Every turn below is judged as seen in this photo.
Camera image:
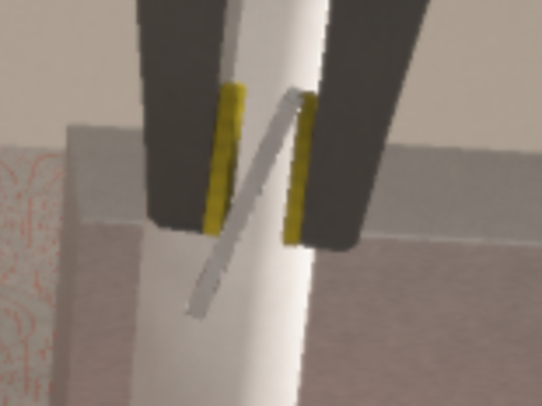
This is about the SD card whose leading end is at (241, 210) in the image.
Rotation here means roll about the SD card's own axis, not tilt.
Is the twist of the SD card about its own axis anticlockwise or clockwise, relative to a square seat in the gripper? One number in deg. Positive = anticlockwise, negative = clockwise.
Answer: -18
